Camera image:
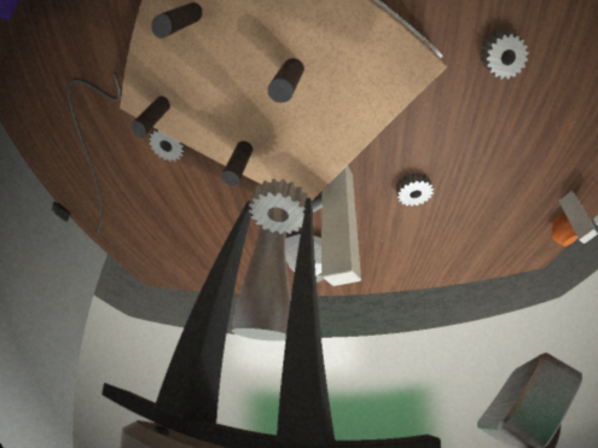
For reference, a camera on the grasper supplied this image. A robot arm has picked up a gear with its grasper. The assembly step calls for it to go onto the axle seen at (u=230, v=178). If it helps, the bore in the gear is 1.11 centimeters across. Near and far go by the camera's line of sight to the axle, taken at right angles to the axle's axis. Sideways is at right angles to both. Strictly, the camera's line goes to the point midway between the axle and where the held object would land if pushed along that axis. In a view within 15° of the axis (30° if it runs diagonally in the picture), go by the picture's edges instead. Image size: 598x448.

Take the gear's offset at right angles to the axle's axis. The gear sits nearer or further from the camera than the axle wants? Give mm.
Further, 2 mm.
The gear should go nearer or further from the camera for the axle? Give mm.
Nearer, 2 mm.
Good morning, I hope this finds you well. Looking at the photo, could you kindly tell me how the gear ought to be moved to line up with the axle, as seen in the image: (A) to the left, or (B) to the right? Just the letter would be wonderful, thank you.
A
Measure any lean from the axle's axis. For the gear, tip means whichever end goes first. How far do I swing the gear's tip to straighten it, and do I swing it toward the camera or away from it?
3°, toward the camera
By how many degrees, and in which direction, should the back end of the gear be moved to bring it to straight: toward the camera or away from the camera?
3°, away from the camera
